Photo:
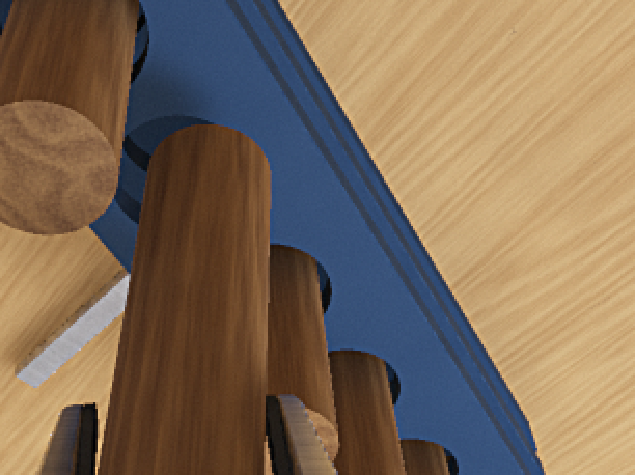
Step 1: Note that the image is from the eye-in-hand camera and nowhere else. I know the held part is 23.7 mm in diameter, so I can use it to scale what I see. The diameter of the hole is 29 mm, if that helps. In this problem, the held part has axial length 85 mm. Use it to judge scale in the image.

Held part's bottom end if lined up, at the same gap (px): (177, 210)
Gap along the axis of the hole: 11.5 mm
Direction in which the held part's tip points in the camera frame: [0.08, -0.72, 0.68]
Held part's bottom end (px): (209, 177)
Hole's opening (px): (178, 178)

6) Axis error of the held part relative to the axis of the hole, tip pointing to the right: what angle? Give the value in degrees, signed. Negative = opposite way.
3

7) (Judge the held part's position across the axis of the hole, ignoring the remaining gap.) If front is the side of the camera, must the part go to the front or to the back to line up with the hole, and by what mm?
To the back, 7.7 mm.

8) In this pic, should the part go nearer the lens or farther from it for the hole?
Farther
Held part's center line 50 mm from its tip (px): (191, 363)

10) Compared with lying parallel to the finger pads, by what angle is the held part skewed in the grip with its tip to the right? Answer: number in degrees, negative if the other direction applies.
6
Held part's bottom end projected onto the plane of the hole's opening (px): (209, 146)
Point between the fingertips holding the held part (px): (180, 410)
